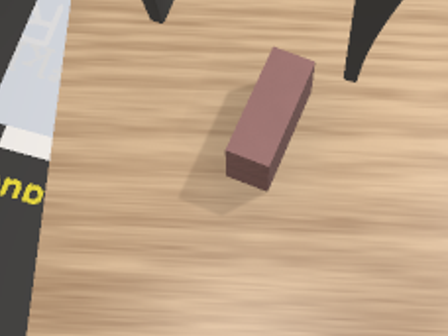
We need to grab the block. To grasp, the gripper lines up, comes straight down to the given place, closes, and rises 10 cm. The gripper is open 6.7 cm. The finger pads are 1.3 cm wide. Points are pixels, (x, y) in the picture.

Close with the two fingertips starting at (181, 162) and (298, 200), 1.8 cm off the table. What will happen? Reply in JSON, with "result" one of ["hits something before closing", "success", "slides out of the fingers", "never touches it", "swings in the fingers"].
{"result": "success"}
